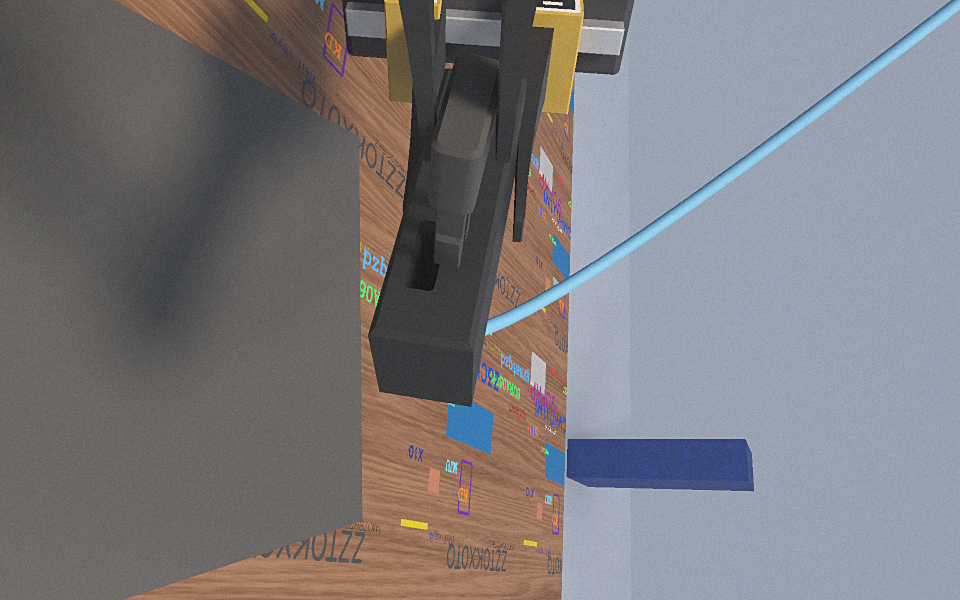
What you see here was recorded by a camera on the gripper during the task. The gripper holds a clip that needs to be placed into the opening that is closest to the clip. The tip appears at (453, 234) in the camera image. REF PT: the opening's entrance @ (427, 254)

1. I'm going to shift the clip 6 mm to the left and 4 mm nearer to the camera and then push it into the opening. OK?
Not yet. Tilt the clip's tail end 3 degrees to the left and 9 degrees further from the camera, pivoting on its tip. Then make that move, and slide it straight in.
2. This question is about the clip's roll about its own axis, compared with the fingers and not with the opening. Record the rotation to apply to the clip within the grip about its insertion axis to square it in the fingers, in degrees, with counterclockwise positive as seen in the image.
+12°
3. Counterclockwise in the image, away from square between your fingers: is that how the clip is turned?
No
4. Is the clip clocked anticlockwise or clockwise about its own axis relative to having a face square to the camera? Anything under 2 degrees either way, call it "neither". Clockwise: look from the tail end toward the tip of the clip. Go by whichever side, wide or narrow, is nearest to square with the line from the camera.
Clockwise
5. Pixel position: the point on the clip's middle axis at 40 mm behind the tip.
(466, 124)
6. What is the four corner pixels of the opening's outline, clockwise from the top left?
(421, 219), (449, 223), (433, 291), (402, 287)
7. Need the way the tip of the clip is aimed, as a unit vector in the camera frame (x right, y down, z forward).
[-0.08, 0.42, 0.90]
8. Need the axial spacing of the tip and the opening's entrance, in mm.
1 mm
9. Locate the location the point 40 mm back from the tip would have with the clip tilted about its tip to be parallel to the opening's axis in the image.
(452, 98)
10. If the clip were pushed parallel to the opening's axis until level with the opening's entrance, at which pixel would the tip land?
(453, 238)
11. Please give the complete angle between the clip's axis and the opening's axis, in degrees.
9 degrees
